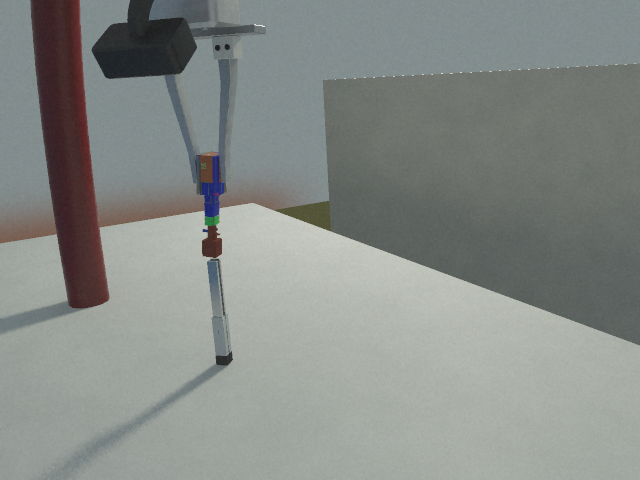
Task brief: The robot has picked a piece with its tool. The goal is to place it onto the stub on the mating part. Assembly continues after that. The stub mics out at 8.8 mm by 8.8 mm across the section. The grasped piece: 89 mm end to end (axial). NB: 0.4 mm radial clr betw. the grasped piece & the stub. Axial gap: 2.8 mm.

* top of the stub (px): (213, 259)
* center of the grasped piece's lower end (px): (212, 255)
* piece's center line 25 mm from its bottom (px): (212, 227)
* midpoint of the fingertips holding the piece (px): (212, 182)
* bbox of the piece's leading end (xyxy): [201, 252, 222, 258]
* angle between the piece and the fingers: 6°
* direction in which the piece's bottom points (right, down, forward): [-0.04, 0.96, 0.28]
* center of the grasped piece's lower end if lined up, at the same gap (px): (213, 256)
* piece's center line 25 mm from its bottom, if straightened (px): (209, 227)
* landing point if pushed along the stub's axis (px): (212, 258)
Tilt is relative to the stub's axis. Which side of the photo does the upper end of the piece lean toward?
The right.
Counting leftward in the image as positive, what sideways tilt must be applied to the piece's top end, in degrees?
5°
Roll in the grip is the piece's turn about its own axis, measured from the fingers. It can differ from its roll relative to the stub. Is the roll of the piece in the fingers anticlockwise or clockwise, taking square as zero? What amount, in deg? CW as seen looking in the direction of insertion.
Hard to tell from this view: somewhere between 16° clockwise and 15° anticlockwise. A closer look or another angle would help.
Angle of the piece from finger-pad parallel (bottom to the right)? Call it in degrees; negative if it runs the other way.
-6
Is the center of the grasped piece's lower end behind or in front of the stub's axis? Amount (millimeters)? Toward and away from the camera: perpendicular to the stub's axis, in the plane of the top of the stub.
Can't tell exactly from this view: somewhere between 5.0 mm in front and 9.0 mm behind. I'd look again from closer, or from another side.
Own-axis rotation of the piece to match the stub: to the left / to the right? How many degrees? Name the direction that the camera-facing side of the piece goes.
Hard to tell from this view: probably between 13° left and 17° right. I'd look again from closer, or from another side.
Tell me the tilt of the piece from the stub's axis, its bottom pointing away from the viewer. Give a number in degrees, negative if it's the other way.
3
